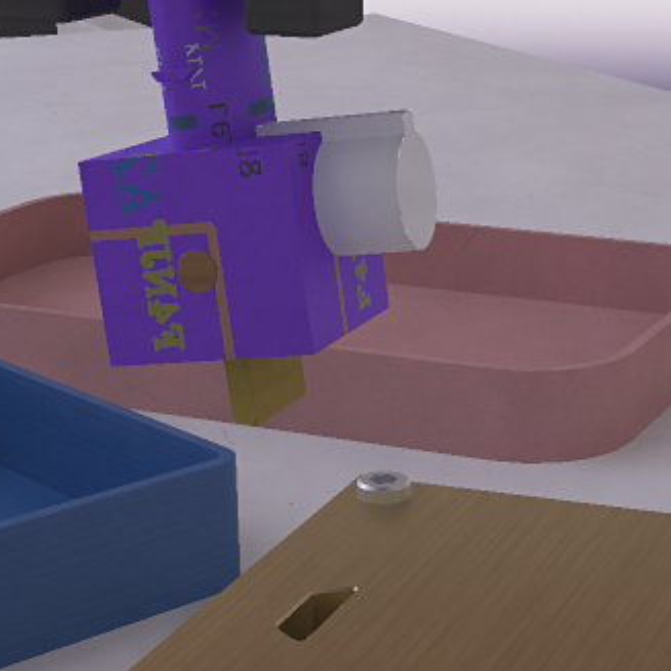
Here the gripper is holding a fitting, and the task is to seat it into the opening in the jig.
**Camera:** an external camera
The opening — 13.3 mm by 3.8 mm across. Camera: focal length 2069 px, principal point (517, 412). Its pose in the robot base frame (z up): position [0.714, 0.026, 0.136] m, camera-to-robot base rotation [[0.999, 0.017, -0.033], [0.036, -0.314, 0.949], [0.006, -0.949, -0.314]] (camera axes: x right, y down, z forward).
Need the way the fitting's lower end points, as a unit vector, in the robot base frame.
[0.12, -0.08, -0.99]
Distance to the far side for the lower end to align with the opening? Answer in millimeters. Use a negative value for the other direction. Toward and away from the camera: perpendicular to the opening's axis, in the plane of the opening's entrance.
-2
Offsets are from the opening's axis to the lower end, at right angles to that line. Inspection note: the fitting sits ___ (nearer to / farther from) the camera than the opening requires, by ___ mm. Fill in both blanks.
Farther from, 2 mm
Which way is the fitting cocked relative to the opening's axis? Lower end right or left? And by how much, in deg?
right, 6°
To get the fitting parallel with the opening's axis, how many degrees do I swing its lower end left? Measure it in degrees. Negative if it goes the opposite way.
6
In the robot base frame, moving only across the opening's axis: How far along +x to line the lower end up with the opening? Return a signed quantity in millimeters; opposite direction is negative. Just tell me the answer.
4
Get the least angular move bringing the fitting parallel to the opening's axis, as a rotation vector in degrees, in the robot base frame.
[5, 7, 0]
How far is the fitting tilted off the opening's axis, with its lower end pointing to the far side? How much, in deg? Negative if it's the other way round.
-6
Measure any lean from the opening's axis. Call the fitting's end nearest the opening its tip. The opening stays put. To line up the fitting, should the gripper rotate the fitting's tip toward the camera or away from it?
Rotate the tip 6° away from the camera.
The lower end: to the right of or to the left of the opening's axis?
left
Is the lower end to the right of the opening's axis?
no
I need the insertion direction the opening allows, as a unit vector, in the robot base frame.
[0.00, 0.00, -1.00]
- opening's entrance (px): (312, 610)
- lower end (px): (266, 411)
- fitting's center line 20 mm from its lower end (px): (235, 205)
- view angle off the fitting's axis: 78°
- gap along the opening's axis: 20 mm
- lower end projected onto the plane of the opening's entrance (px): (272, 602)
